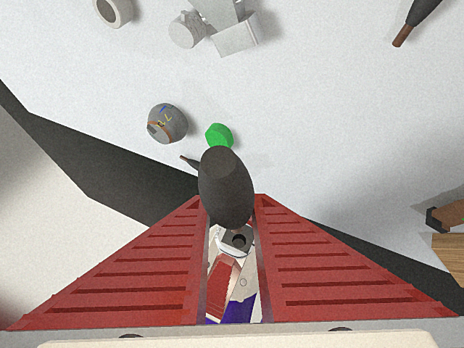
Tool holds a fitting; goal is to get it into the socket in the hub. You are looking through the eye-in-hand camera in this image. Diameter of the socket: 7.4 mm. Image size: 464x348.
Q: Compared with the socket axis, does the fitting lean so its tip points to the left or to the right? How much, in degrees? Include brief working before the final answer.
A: Tip at [236, 226]
50 mm back along its center line: [226, 189]
If it were straight, that would be at [240, 188]
The difference has a component of 14.3 px to the left
At about 3.62 px/mm, that's 14.3 / 3.62 = 4.0 mm
Its back end leans asin(4.0 / 50) = 5° that way, so its tip points to the right
Final answer: right, 5 deg
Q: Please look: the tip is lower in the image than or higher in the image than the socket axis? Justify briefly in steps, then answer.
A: Tip at [236, 226], socket at [239, 240]
Gap along the axis ≈ 21.6 mm
Pushed straight in, it lands at [235, 234]
Its miss has a component of 6.2 px toward the top of the picture
Scale that way ≈ 1.94 px/mm
Offset = 6.2 / 1.94 = 3.2 mm
Final answer: higher
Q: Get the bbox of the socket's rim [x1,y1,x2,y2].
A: [232, 233, 246, 248]
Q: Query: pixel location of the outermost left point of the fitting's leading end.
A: [229, 226]
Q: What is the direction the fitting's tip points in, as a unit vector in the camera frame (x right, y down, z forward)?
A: [0.07, 0.39, 0.92]
